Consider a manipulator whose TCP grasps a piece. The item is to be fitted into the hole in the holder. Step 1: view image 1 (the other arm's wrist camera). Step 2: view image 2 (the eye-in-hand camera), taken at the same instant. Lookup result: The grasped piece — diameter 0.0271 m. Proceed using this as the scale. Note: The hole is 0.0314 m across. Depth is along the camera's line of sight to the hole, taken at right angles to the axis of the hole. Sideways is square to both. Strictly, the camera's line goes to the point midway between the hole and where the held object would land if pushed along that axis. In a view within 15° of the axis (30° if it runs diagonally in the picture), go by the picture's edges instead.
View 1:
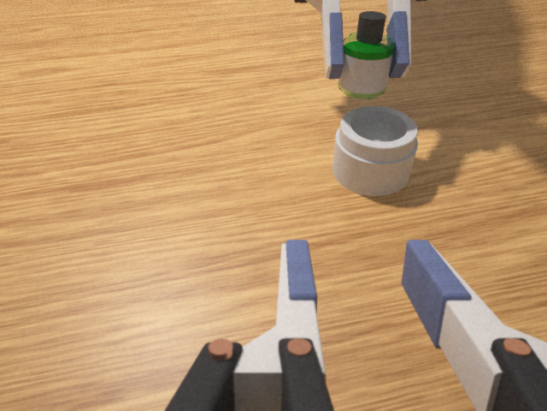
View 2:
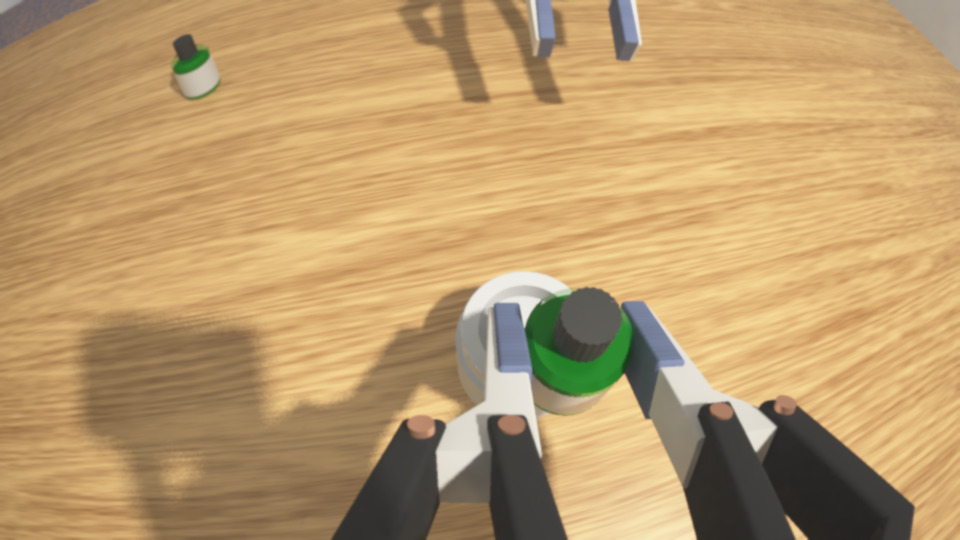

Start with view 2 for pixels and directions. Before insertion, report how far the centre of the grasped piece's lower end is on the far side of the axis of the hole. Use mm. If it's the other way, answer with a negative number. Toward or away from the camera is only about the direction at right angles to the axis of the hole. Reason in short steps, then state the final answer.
View 2: bottom at [563, 371], hole at [526, 327]
View 1: bottom at [361, 89], hole at [378, 125]
Let g be the gap along the axis, d the offset away from view 2's camera, and s the offset to the right in view 2
s ≈ 15.0 mm
In view 2 it looks -10.0 mm out along the axis: 0.42 g + 0.9 d - 0.1 s = -10.0
In view 1 it looks 18.5 mm out along the axis: 0.84 g - 0.53 d + 0.05 s = 18.5
Solving: g = 11.7 mm, d = -14.9 mm
So: -14.9
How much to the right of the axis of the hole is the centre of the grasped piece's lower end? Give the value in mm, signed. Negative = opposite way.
15.0
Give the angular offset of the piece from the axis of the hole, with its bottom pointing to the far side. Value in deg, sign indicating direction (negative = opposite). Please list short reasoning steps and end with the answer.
If it were straight, the piece would be seen about 21° from end-on
It's seen about 19° from end-on
Its top leans 21 - 19 = 2° to the near side, so its bottom points to the far side
So: 2
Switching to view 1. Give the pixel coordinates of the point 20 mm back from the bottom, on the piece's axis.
[366, 55]
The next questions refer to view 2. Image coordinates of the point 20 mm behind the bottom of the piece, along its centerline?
[575, 348]
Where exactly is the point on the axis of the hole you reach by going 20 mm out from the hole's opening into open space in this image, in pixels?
[533, 299]
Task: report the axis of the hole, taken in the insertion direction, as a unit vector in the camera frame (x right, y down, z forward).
[0.00, 0.53, 0.85]
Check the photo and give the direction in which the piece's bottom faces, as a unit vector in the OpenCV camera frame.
[0.02, 0.50, 0.87]
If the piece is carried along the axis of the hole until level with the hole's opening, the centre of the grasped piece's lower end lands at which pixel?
[556, 383]
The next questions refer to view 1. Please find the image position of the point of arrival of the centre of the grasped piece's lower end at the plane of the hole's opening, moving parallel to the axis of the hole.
[358, 107]
